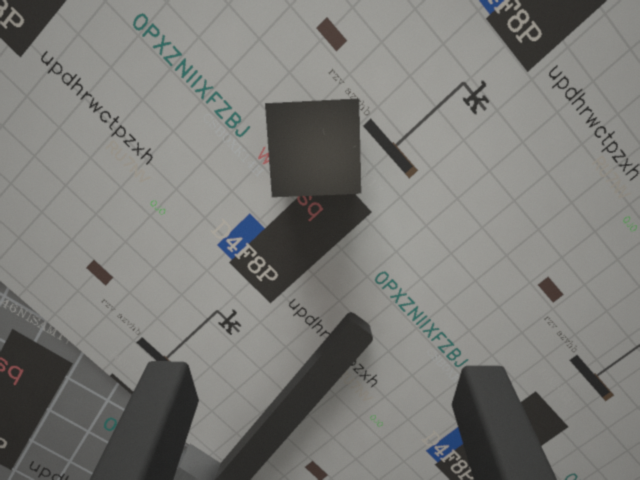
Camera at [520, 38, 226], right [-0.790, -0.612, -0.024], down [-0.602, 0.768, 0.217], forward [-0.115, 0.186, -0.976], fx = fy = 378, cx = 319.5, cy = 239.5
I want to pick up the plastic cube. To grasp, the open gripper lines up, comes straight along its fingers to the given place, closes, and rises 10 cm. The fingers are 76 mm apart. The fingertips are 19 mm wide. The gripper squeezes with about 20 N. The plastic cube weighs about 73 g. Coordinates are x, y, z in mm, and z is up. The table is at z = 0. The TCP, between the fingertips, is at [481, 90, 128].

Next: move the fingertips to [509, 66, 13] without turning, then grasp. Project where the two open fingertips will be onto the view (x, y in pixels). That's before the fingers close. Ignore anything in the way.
[247, 207] and [381, 208]

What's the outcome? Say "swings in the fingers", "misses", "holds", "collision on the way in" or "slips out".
misses

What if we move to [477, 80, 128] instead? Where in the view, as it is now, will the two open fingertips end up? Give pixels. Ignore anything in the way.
[224, 366] and [489, 369]

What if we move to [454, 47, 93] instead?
[350, 286] and [558, 288]
